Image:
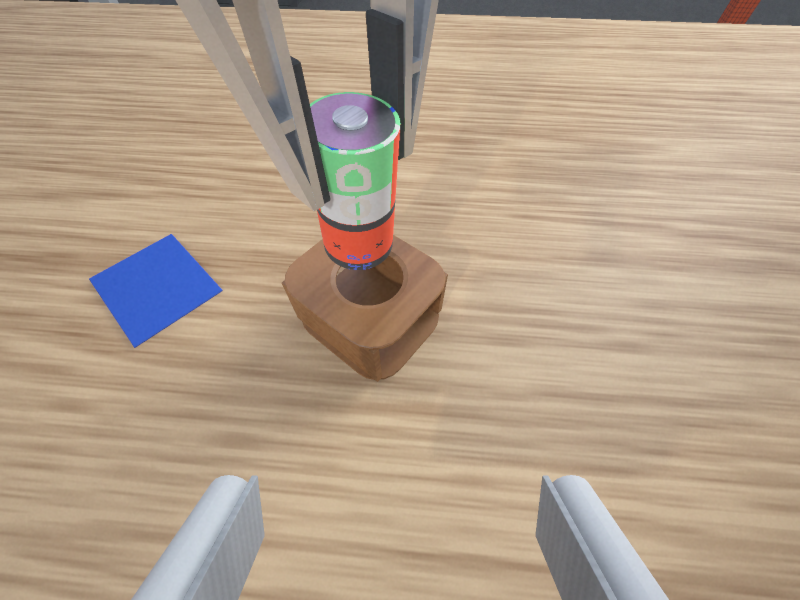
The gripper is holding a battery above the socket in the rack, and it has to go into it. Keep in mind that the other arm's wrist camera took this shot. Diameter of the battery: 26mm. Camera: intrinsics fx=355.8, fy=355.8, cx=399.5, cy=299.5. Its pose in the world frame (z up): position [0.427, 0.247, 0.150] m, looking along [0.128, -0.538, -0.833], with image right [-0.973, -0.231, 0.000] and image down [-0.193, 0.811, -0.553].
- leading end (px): (358, 242)
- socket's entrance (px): (369, 275)
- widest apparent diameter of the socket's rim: 68 px
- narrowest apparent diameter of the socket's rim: 54 px
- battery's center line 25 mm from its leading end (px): (355, 192)
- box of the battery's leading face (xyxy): [324, 216, 392, 270]
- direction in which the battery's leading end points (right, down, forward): [-0.06, 0.49, 0.87]
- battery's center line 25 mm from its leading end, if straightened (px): (351, 189)
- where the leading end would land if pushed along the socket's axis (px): (362, 270)
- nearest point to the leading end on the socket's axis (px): (366, 248)
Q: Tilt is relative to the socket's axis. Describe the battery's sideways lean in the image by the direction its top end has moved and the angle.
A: Right, 3°
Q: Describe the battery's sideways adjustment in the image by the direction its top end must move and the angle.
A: Left, 3°
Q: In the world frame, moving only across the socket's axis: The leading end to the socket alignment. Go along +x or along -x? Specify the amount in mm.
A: 4 mm -x
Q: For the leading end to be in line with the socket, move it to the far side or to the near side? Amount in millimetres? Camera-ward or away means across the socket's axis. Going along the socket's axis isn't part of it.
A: 4 mm to the near side
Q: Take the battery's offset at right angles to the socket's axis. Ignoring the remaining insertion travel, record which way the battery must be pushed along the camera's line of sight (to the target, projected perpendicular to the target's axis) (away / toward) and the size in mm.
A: Toward, 4 mm
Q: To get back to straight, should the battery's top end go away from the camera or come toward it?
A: Away
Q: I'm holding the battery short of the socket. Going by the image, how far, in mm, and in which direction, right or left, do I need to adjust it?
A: 3 mm, right
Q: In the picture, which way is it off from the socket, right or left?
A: left
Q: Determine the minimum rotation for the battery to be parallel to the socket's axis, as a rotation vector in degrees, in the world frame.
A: [3, 4, 0]
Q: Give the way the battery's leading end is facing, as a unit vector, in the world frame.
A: [0.07, -0.05, -1.00]
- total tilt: 5°
